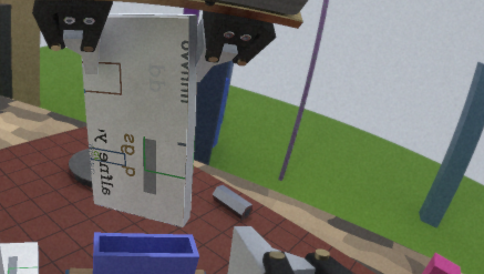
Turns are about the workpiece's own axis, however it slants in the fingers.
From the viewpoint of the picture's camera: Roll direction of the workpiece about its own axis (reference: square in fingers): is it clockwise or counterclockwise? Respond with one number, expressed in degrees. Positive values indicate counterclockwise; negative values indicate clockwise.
-32
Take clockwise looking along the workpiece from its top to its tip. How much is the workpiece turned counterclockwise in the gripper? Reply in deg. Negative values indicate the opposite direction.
-32
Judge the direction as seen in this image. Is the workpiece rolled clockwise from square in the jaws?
yes
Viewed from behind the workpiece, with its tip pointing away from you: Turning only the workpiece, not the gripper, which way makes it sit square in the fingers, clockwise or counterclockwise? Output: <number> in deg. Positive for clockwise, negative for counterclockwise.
-32
